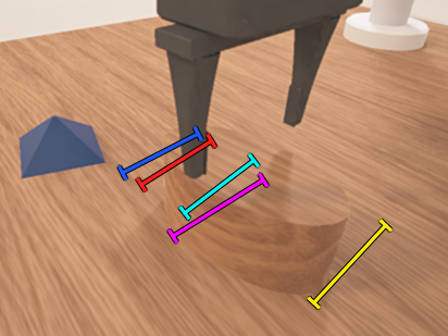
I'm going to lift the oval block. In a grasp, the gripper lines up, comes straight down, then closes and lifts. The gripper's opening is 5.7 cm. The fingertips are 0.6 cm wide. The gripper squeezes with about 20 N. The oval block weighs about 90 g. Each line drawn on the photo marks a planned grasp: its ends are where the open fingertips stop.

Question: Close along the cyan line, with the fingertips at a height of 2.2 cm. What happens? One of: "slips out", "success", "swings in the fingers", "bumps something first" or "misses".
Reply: success
